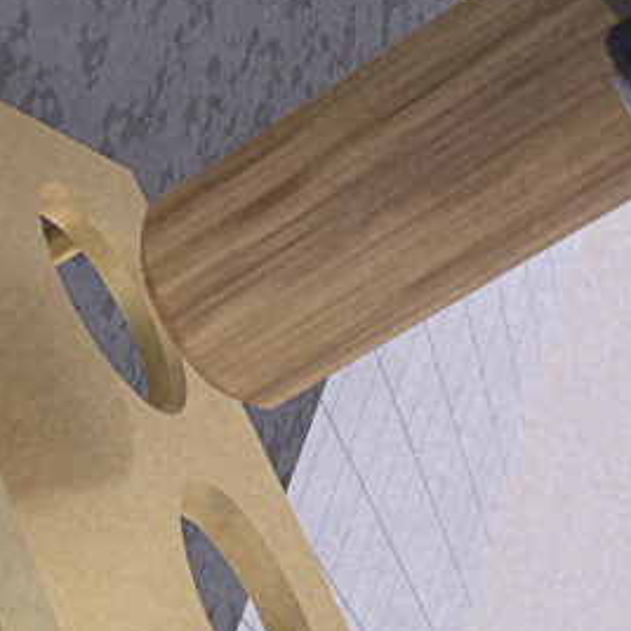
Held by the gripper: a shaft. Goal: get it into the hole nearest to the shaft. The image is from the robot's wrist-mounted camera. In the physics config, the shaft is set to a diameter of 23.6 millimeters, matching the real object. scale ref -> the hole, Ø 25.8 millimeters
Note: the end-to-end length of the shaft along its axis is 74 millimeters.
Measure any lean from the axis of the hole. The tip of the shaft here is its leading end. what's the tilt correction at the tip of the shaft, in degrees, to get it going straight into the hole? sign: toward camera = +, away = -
+9°
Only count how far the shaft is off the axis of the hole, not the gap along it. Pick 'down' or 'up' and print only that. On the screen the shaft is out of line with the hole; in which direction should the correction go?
up
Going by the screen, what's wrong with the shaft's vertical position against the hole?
It's low
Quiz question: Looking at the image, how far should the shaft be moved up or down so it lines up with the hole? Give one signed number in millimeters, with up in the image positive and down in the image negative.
+5.9 mm
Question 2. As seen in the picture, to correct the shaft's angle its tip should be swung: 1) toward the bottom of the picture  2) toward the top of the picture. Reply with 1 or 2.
2
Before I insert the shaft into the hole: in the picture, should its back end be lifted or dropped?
Dropped
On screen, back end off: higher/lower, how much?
Higher, 2°
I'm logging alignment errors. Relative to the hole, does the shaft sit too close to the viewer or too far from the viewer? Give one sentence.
It sits too close to the viewer.
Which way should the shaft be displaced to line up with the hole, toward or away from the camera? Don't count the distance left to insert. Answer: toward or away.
away
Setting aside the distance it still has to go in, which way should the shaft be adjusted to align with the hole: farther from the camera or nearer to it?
Farther
